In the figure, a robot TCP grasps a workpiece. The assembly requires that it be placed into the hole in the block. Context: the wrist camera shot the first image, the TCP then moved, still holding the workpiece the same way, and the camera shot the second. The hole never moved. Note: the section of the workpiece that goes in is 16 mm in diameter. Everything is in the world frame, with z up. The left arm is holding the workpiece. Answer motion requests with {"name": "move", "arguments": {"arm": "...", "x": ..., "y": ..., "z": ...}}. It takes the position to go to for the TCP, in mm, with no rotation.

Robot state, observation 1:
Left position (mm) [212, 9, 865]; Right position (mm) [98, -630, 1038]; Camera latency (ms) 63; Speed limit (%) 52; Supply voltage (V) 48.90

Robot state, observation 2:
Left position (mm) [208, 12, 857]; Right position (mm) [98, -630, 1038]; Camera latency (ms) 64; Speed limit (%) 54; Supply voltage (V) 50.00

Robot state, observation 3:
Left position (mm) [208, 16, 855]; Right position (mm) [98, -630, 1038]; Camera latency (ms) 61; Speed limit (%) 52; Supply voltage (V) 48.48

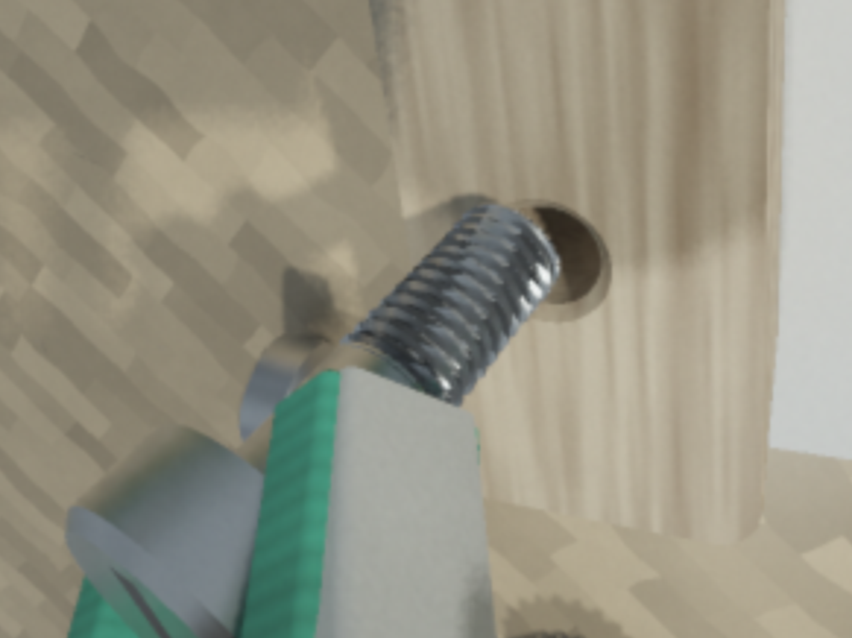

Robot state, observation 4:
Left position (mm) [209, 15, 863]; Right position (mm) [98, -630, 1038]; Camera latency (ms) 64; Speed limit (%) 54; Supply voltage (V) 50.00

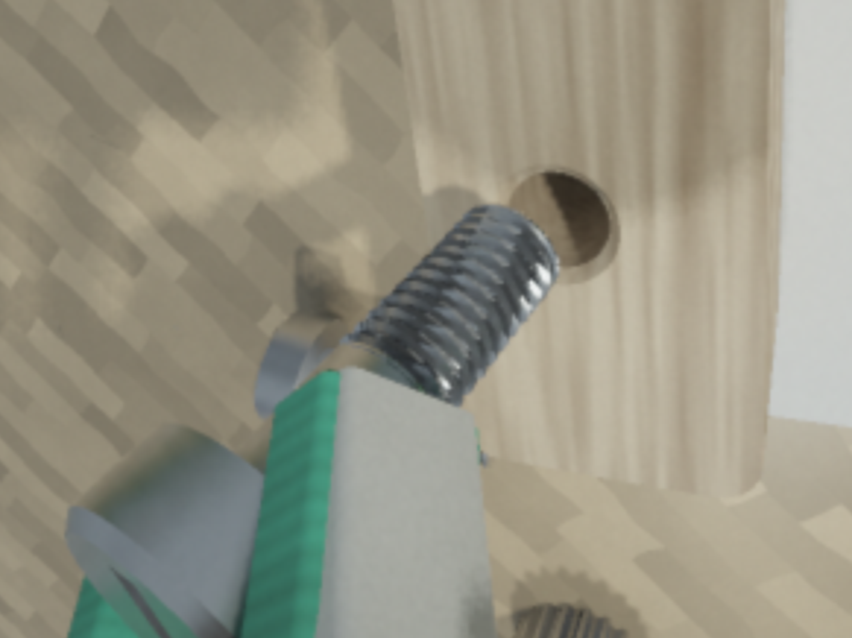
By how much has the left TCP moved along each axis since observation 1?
[-3, 6, -2]
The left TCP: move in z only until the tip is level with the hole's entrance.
{"name": "move", "arguments": {"arm": "left", "x": 209, "y": 15, "z": 849}}
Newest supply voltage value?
50.00 V
